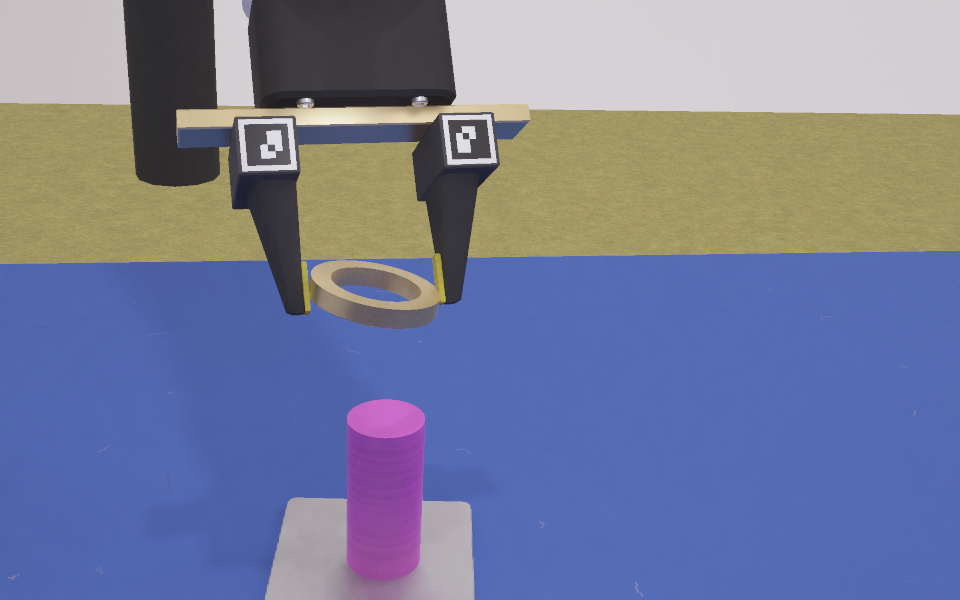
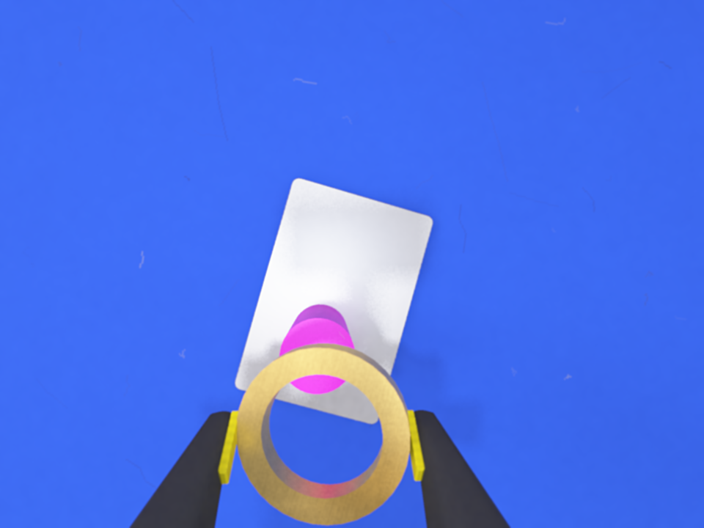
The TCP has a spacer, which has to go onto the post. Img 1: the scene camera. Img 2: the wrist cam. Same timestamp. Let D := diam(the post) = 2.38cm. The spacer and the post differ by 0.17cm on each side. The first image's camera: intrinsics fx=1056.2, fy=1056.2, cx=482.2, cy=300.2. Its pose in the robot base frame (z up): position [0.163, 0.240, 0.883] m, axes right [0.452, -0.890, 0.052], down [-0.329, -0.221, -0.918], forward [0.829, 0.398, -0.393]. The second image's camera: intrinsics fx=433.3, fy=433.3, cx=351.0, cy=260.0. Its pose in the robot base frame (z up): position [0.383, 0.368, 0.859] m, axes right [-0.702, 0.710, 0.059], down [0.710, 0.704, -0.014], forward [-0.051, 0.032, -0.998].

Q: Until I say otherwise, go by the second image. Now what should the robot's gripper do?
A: Swing the spacer's rear end 10° right, pivoting on its leading end. Move the spacer 3 mm left and 9 mm up in the image. Then push it straight on.
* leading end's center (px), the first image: (372,302)
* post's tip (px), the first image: (386,418)
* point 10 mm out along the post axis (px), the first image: (386,389)
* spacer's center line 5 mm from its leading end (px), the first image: (375,287)
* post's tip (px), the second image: (317,356)
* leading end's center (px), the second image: (325,426)
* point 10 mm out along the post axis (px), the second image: (316,363)
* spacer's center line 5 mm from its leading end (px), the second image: (321,434)
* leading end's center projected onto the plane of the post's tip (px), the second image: (325,385)
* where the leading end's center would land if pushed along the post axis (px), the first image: (371,404)
